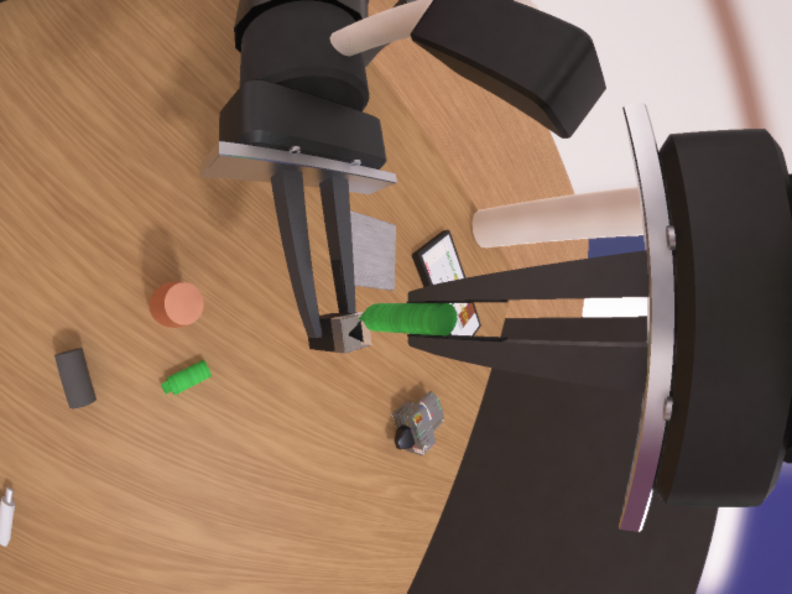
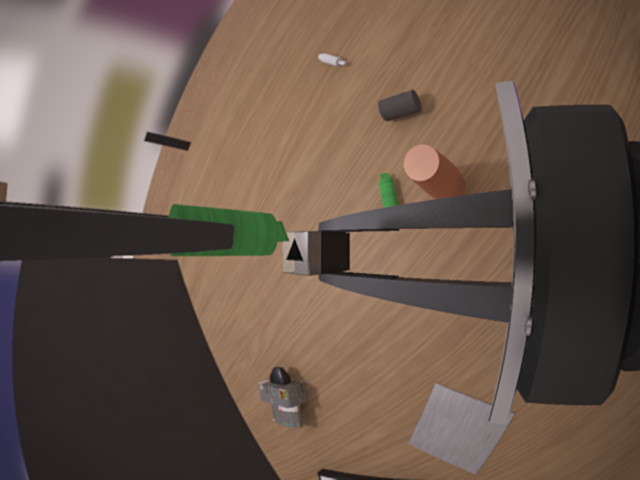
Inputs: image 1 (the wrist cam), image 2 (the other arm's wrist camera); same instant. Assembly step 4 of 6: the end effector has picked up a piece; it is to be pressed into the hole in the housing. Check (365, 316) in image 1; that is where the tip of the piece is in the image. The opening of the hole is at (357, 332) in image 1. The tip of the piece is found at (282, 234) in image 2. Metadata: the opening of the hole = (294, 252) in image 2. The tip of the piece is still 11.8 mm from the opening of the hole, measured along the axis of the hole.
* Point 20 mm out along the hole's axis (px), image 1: (396, 334)
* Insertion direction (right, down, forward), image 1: [-0.77, 0.04, 0.64]
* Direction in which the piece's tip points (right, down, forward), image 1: [-0.76, 0.01, 0.65]
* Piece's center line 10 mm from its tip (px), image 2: (255, 233)
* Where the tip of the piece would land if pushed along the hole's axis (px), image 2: (309, 235)
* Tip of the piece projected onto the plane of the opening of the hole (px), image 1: (344, 316)
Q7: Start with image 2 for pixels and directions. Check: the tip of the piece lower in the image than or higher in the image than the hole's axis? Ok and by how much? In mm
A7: Higher, 6.0 mm
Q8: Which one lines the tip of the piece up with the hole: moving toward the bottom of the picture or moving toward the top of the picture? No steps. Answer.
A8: Down
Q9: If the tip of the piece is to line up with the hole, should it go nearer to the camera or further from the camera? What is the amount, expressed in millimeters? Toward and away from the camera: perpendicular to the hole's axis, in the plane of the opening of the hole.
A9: Further, 7.5 mm
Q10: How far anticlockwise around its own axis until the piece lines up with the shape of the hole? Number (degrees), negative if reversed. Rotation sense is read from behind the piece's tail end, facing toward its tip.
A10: -1
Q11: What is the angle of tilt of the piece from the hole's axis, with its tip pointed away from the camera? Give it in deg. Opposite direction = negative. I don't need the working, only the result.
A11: -1
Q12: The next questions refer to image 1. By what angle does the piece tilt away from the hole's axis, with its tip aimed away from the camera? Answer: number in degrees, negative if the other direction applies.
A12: 1
